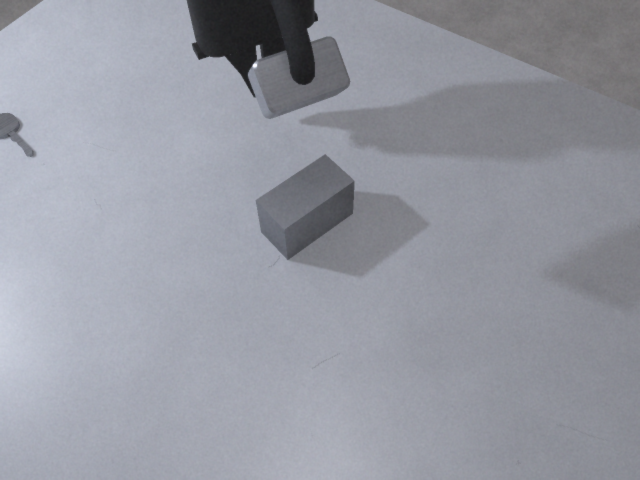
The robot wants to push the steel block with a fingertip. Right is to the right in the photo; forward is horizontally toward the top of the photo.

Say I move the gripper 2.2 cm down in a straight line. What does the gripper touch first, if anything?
Nothing
